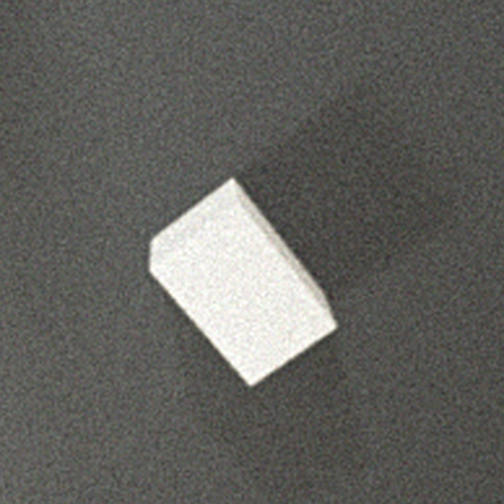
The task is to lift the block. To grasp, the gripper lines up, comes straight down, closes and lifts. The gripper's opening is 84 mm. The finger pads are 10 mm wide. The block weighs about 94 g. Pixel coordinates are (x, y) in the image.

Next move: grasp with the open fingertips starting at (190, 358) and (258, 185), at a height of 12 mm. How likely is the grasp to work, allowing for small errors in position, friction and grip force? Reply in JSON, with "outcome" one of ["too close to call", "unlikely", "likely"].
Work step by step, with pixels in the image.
Way in: clear.
The fingers overlap it by 23 mm from their tips.
Width at the pads: 54 mm
Once gripped, the pads press on it about 20° from head-on.
Weight: about 94 g
Center of mass: (241, 281), 9 mm horizontally from the middle of where it's gripped
The pads can hold that.
Answer: {"outcome": "likely"}
